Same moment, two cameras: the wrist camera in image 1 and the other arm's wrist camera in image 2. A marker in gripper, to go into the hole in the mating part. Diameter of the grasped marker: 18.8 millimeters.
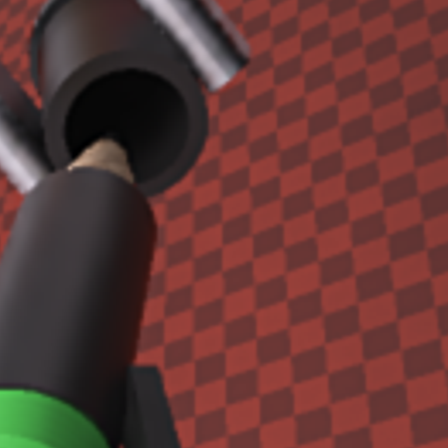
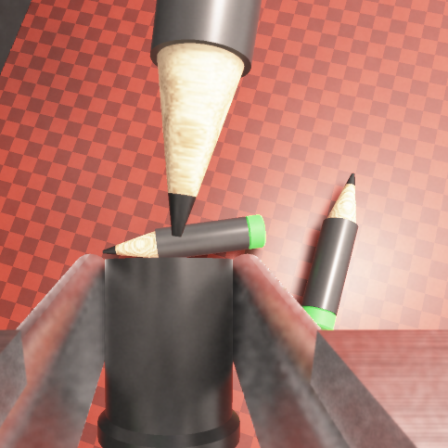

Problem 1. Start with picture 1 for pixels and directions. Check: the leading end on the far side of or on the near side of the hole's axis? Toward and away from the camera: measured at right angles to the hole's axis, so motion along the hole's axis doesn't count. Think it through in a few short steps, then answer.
Picture 1: leading end at x=112, y=137, hole at x=126, y=129
Picture 2: leading end at x=176, y=236, hole at x=168, y=259
Let g be the gap along the axis, d the offset away from picture 1's camera, and s the offset to the right in picture 1
s ≈ -2.4 mm
In picture 1 it looks 0.7 mm out along the axis: 0.41 g + 0.91 d + 0.01 s = 0.7
In picture 2 it looks 4.7 mm out along the axis: 1.0 g - 0.03 d - 0.01 s = 4.7
Solving: g = 4.6 mm, d = -1.3 mm
Final answer: Near side
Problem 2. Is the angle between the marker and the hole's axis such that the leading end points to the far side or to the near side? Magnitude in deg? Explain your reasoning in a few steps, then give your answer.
Leading end at x=112, y=137
50 mm back along its center line: x=67, y=297
If it were straight, that would be at x=146, y=305
The difference has a component of 20.9 px to the near side
At about 7.0 px/mm, that's 20.9 / 7.0 = 3.0 mm
Its rear end leans asin(3.0 / 50) = 3° that way, so its leading end points to the far side
Final answer: Far side, 3°
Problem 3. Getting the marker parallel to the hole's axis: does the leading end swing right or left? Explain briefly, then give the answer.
Leading end at x=112, y=137
50 mm back along its center line: x=67, y=297
If it were straight, that would be at x=146, y=305
The difference has a component of 75.5 px left
At about 8.3 px/mm, that's 75.5 / 8.3 = 9.1 mm
Its rear end leans asin(9.1 / 50) = 10° that way, so its leading end points right
Final answer: Left
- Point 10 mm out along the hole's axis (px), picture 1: x=132, y=155
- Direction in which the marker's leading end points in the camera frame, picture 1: [0.20, -0.57, 0.80]
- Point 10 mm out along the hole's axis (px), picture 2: x=168, y=210
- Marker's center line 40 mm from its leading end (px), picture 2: x=206, y=18
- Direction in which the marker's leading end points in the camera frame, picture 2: [-0.13, 0.98, 0.15]
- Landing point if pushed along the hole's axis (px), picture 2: x=176, y=259
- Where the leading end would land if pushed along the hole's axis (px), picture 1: x=109, y=125
